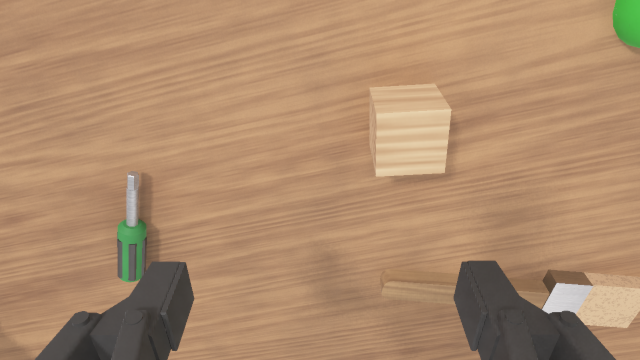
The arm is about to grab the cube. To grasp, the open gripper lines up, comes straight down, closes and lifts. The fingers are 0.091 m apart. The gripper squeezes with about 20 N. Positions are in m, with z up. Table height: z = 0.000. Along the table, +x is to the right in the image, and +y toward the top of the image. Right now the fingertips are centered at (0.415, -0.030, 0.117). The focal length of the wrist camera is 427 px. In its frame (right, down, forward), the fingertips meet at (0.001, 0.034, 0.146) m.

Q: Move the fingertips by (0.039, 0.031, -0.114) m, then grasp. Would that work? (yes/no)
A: yes
